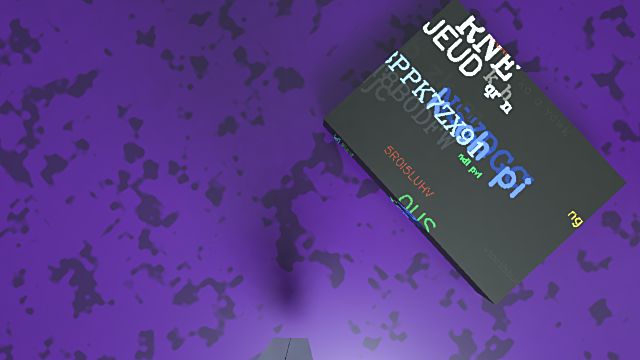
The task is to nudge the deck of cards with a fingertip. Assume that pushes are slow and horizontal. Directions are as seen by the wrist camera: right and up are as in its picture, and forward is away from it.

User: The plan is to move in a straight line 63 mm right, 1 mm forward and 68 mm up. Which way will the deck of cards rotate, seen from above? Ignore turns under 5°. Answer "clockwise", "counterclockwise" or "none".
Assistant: none
